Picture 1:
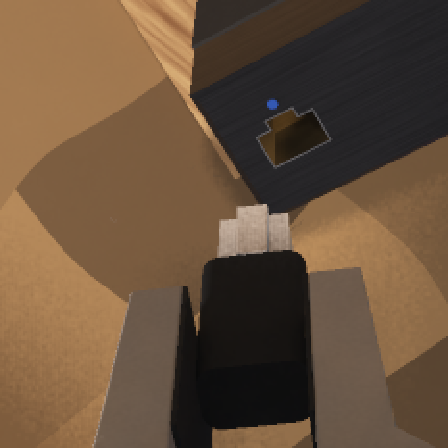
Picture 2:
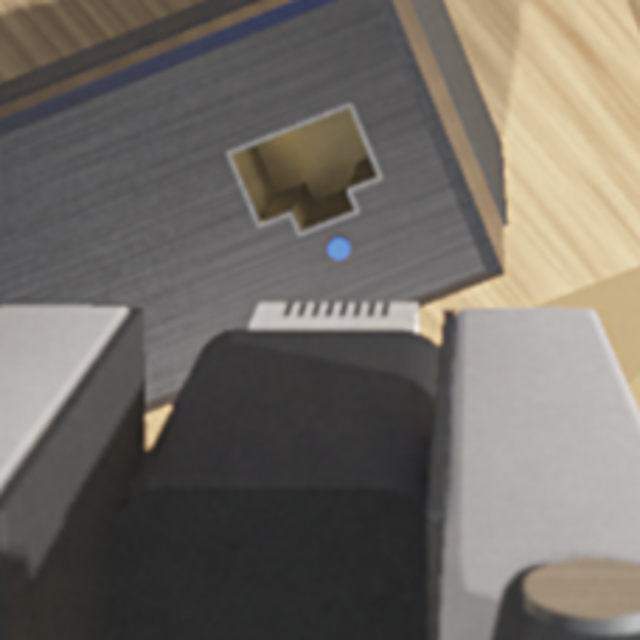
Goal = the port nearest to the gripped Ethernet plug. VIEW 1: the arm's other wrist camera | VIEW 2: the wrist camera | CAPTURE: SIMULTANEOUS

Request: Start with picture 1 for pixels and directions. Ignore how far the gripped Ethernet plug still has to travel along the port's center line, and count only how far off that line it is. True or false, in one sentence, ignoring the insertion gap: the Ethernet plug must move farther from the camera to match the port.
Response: True, it must move farther from the camera.

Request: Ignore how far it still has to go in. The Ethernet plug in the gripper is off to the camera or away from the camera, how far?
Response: To the camera, 4.6 mm.

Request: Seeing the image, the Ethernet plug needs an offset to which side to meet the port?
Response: The right

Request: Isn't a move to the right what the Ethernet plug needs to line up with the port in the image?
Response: Yes

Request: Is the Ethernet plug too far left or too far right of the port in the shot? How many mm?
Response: Left, 7.1 mm

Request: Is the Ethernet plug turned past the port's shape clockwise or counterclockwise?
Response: clockwise

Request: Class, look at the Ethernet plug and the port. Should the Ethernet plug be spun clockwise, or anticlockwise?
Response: anticlockwise

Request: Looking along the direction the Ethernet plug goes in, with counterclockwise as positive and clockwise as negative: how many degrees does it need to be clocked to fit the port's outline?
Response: 22°
